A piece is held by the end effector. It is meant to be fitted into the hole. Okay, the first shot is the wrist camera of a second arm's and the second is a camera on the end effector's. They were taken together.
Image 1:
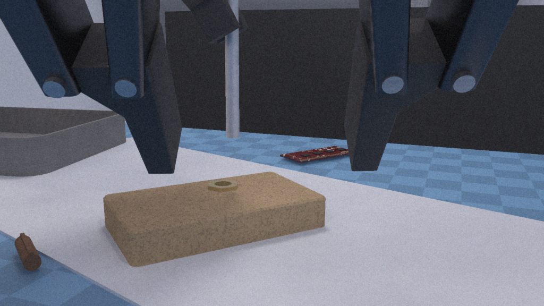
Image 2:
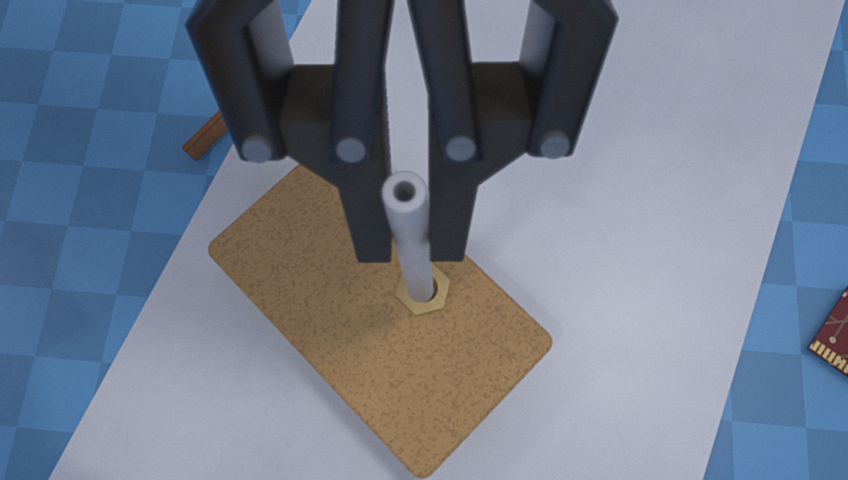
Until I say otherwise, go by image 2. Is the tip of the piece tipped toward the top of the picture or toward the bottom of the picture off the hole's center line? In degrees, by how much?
0°
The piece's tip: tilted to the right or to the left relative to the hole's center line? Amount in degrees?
0°
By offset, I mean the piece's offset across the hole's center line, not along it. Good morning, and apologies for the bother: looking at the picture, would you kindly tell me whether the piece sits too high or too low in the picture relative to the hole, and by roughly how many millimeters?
Too low, by 6.4 mm
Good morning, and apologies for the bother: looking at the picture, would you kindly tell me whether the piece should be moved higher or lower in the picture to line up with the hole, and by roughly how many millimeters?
Higher, by 6.4 mm
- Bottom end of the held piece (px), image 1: [232, 136]
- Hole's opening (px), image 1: [223, 183]
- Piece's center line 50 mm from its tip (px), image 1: [231, 46]
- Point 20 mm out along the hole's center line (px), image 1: [222, 149]
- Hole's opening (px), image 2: [423, 287]
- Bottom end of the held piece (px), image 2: [420, 289]
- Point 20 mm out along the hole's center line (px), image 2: [421, 274]
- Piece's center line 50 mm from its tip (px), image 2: [413, 244]
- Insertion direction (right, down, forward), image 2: [0.02, 0.27, 0.96]
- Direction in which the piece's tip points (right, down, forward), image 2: [0.03, 0.27, 0.96]
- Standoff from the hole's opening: 28.0 mm
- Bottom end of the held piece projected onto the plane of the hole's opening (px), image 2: [422, 306]
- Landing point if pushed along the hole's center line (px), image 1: [233, 184]
